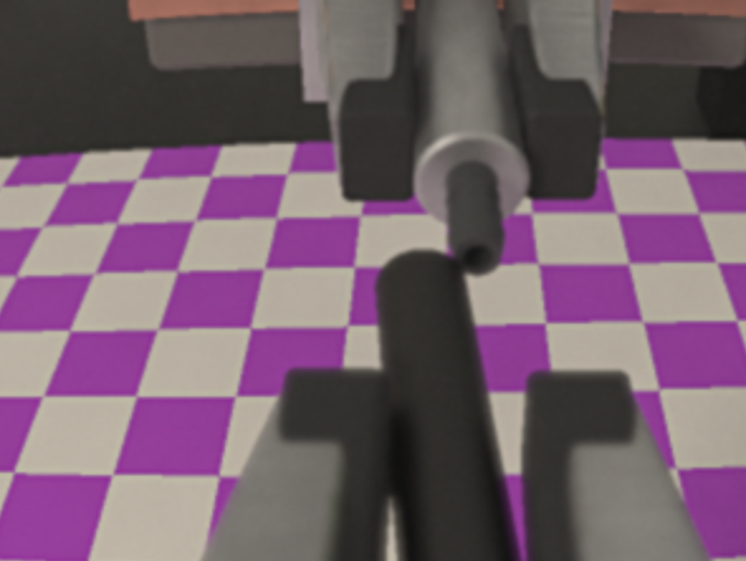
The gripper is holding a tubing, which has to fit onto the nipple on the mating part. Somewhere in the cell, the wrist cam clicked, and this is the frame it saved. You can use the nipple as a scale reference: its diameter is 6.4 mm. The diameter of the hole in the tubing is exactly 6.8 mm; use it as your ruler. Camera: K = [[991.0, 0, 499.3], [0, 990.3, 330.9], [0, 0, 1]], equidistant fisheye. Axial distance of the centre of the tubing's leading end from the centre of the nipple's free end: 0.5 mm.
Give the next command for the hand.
Tilt the tubing's tail end 4 degrees left, pivoting on its leading end. Move the tubing 6 mm right and 3 mm to the near side. Then guide it straight on.
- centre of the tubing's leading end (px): [420, 284]
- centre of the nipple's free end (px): [478, 257]
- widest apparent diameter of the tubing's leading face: 92 px
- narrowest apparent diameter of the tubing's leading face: 73 px
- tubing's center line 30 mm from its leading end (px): [450, 500]
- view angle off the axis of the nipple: 35 degrees
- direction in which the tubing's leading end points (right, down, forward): [-0.14, -0.64, 0.76]
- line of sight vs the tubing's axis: 37 degrees
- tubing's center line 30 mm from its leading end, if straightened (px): [423, 500]
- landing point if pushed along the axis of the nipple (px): [420, 281]
